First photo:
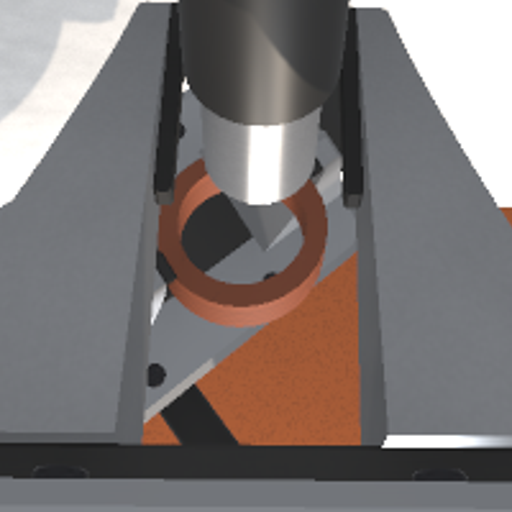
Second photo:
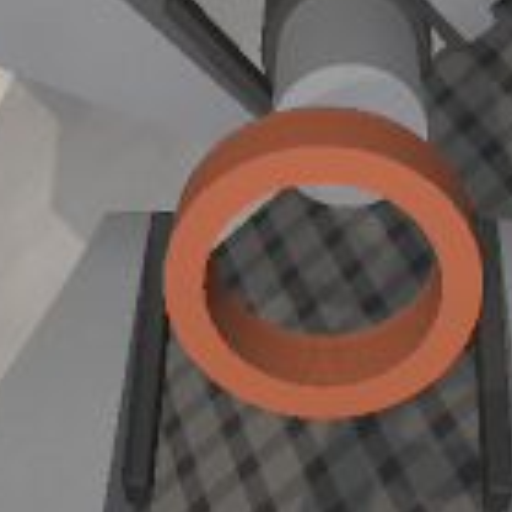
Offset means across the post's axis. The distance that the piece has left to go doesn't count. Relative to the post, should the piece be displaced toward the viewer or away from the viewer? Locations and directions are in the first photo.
Away from the viewer
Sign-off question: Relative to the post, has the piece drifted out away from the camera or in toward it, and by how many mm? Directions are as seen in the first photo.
In toward the camera, 1 mm
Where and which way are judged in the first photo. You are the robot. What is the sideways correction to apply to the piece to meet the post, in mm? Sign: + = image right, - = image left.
+3 mm
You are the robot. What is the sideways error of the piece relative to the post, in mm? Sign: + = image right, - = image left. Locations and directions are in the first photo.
-3 mm
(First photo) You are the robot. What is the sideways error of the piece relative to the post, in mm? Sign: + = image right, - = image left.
-3 mm
